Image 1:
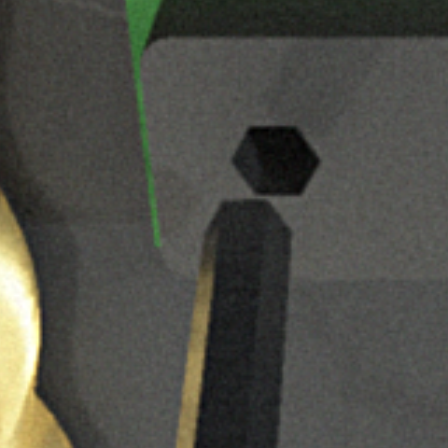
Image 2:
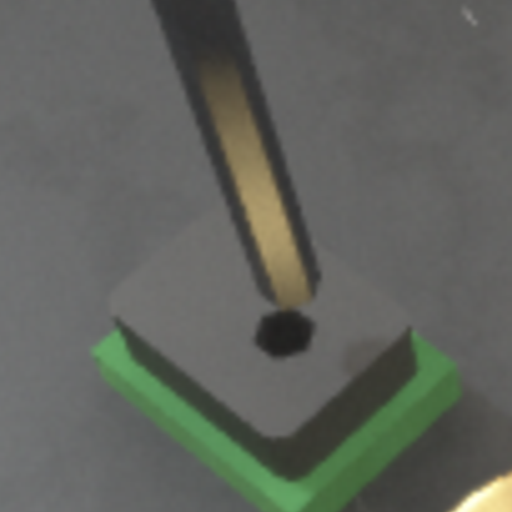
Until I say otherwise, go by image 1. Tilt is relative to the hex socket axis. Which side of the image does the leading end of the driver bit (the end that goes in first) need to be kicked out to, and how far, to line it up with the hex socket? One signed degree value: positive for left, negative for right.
-3°

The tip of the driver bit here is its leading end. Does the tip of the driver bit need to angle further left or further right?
Further right

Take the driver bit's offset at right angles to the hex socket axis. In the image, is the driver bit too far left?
Yes

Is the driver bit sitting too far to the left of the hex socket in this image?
Yes

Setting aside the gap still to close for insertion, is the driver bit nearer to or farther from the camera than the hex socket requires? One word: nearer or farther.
farther

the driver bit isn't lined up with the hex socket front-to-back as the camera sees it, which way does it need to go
forward, toward the camera
